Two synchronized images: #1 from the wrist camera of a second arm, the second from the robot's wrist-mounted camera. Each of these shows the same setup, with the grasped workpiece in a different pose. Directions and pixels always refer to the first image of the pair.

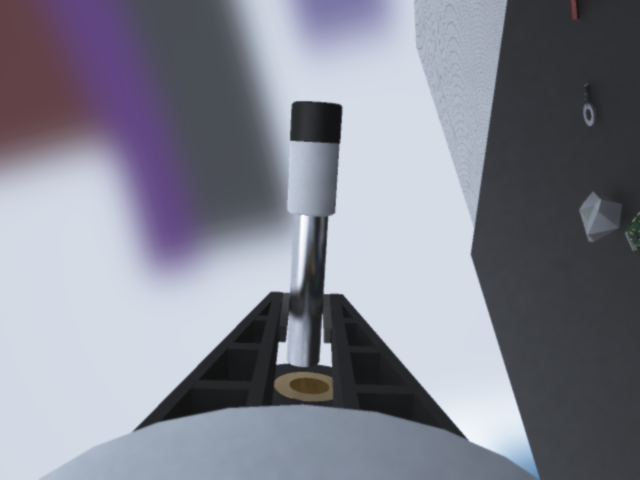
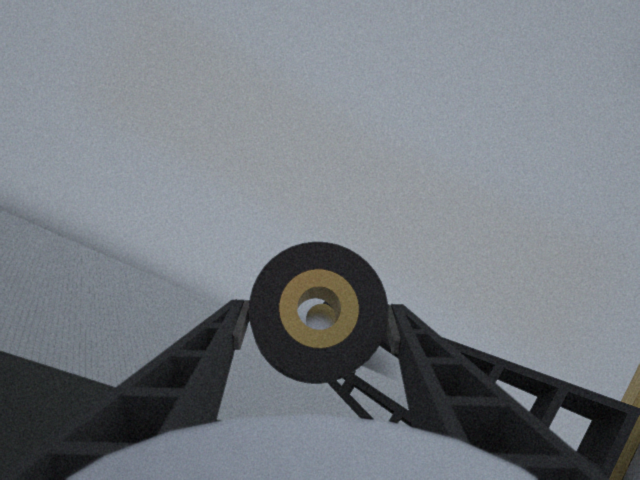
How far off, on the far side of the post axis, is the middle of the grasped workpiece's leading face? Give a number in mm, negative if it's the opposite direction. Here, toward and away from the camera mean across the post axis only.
0.7
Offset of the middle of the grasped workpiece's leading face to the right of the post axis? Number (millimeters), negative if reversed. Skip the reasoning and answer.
2.3
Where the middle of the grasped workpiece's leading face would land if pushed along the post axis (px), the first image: (310,359)
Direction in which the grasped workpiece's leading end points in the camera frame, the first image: [0.09, -0.99, -0.12]

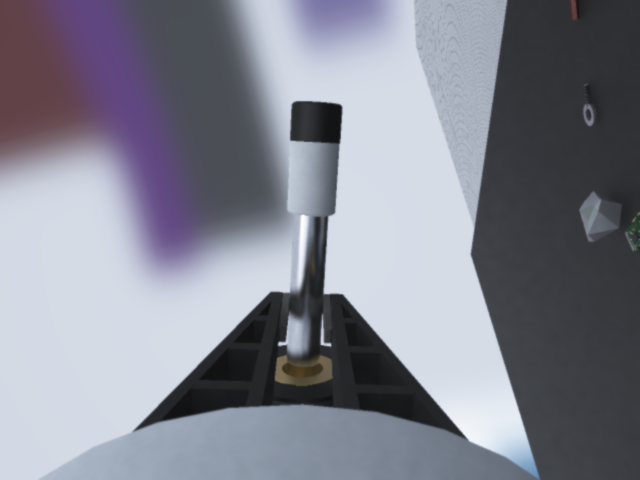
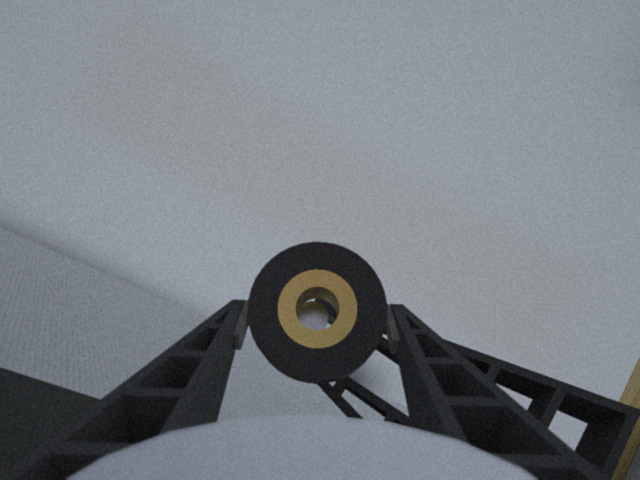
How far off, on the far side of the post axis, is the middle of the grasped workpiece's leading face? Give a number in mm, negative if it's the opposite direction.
-1.7
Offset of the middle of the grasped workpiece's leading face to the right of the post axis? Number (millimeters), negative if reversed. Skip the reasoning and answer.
0.0
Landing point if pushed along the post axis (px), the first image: (302,362)
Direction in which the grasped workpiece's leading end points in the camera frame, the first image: [0.01, -0.98, -0.19]
